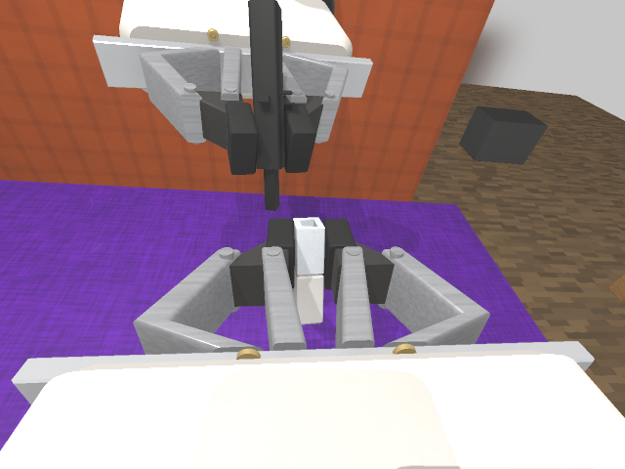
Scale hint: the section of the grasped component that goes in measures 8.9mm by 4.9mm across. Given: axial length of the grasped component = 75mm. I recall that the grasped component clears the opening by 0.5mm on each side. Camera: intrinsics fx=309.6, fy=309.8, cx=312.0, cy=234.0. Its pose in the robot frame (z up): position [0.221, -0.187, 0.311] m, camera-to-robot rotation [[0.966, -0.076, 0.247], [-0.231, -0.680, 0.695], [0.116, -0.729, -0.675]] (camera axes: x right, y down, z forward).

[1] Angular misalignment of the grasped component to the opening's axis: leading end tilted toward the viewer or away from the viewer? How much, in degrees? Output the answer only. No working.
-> 0°
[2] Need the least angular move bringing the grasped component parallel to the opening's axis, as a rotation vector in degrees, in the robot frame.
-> [0, 0, 0]
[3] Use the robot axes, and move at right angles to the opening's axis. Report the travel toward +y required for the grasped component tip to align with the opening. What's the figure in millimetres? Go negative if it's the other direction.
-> -17.0
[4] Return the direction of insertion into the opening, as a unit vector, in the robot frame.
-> [0.00, -0.41, -0.91]
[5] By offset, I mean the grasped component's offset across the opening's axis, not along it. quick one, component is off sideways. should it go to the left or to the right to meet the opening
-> to the right
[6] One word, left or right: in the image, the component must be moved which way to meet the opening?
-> right
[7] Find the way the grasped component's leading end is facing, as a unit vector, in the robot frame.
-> [0.00, -0.41, -0.91]
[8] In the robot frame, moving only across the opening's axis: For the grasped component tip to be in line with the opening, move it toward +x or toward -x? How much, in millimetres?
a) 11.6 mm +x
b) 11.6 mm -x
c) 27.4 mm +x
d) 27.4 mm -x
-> a
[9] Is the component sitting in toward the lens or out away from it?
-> out
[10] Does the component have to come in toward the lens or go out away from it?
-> in
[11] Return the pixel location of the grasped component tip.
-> [272, 208]
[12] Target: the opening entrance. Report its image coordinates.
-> [308, 223]
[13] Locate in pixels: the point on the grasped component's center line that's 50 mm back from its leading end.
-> [268, 82]
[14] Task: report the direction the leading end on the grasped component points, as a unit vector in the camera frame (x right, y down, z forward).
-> [-0.01, 0.94, 0.33]
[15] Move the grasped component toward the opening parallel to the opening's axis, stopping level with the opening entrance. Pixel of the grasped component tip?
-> [272, 212]
